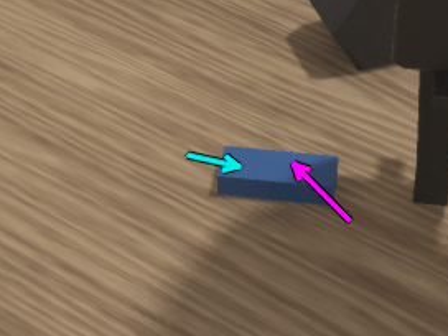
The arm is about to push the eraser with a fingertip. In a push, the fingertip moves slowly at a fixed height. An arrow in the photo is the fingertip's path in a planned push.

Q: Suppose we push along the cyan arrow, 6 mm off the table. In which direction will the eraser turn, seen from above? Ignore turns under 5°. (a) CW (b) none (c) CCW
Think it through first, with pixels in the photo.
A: The push goes from (188, 155) to (238, 166).
In the photo, it goes mostly right.
The center of mass is at (278, 175).
The push's line passes through the center of mass.
Pushing right, through the center of mass, slides it with almost no turn.
Answer: b
